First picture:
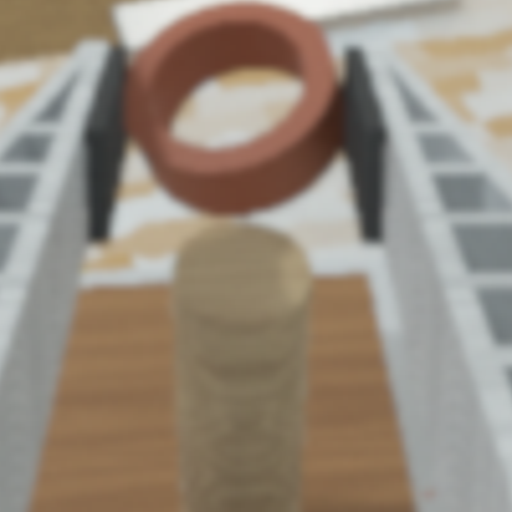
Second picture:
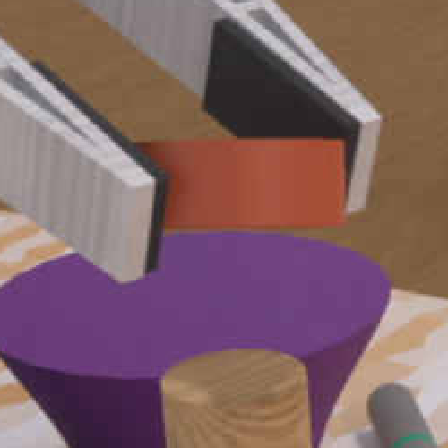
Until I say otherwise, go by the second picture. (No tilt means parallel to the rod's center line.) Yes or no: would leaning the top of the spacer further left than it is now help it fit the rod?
yes

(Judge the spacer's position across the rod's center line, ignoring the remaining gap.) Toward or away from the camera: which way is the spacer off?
Toward the camera

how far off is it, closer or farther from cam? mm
closer, 3.6 mm

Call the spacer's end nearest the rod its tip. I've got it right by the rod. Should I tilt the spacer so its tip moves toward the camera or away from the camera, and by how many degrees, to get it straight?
Tip away from the camera, 17.9°

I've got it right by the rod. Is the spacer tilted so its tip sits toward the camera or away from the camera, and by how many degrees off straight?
Tip toward the camera, 17.9°

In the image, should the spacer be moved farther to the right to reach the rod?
No
